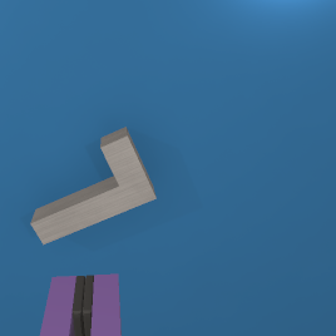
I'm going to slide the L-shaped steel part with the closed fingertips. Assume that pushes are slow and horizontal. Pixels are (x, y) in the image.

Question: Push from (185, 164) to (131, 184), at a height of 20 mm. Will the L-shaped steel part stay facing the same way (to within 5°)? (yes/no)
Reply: yes
